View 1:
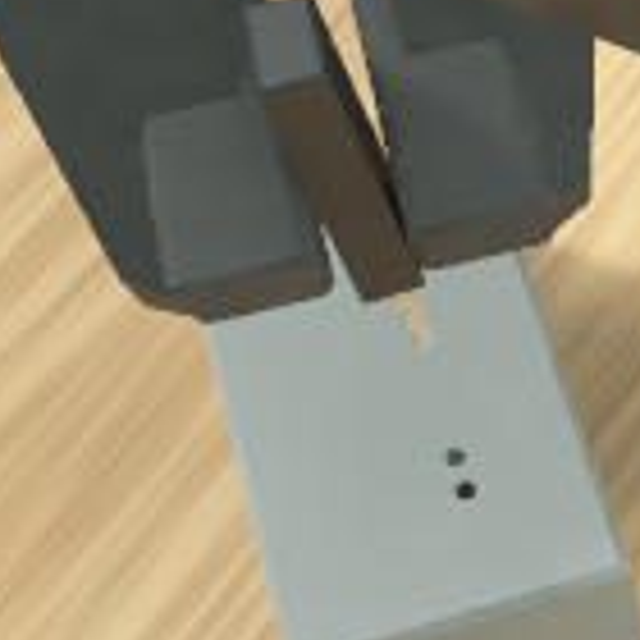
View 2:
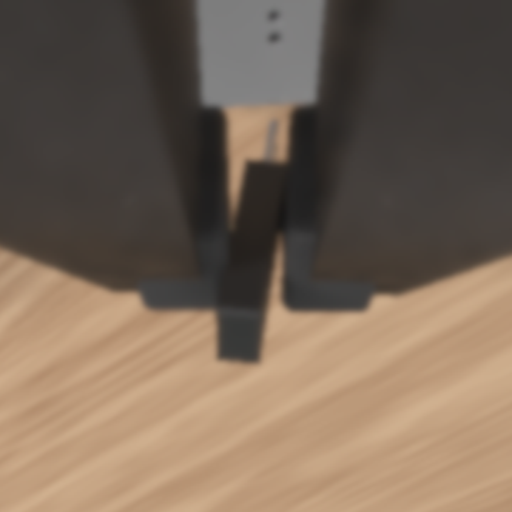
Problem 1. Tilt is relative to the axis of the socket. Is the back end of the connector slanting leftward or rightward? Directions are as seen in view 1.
It slants leftward.

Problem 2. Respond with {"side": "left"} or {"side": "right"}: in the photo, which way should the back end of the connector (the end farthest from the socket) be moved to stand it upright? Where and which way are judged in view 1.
{"side": "right"}
